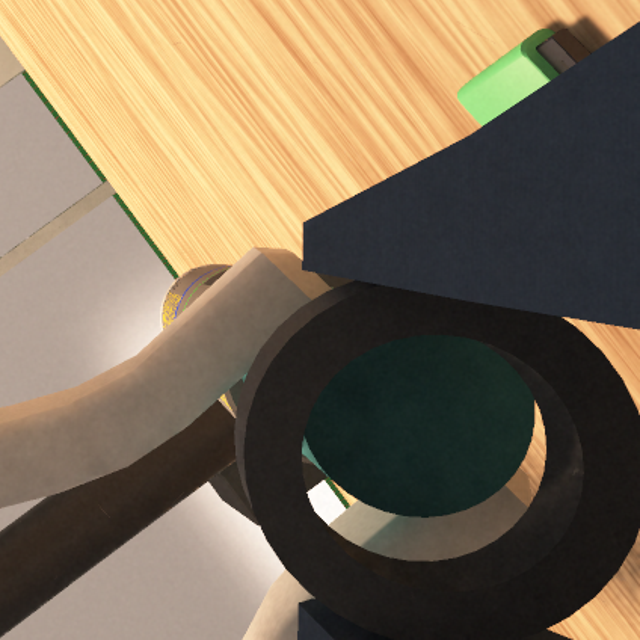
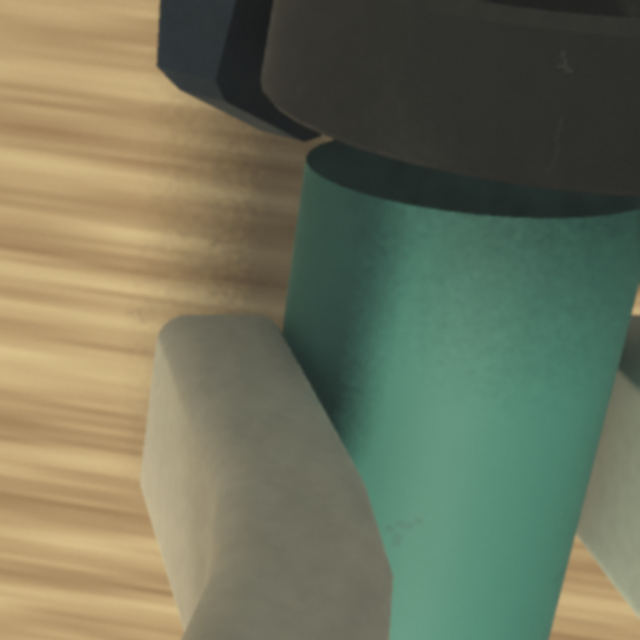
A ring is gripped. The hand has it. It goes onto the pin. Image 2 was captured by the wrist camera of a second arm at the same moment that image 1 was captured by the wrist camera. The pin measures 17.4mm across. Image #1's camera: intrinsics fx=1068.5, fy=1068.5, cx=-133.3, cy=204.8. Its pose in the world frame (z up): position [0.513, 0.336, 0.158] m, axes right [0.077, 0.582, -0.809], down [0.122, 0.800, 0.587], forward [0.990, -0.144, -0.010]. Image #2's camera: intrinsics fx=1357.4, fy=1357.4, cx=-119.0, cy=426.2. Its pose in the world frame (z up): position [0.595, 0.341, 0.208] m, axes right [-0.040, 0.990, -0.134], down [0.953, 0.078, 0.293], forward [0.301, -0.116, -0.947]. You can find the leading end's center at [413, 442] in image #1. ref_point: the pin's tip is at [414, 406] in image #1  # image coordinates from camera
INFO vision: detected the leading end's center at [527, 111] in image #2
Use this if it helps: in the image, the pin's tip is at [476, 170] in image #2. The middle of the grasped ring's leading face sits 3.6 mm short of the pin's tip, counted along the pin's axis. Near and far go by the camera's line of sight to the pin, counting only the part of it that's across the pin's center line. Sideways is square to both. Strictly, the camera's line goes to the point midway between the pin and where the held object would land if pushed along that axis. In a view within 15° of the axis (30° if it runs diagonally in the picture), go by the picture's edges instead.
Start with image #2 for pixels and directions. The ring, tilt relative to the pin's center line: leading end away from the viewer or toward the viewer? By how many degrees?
2.3 degrees away
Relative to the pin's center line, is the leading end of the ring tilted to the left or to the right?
left
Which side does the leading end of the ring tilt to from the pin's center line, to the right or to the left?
left
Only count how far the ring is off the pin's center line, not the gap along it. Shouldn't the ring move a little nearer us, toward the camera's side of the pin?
No
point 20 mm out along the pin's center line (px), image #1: [510, 449]
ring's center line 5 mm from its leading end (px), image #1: [432, 458]
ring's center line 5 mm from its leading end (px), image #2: [553, 9]
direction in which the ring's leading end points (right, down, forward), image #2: [-0.03, 0.88, 0.48]
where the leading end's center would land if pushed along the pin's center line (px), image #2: [512, 182]
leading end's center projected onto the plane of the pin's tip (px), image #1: [400, 435]
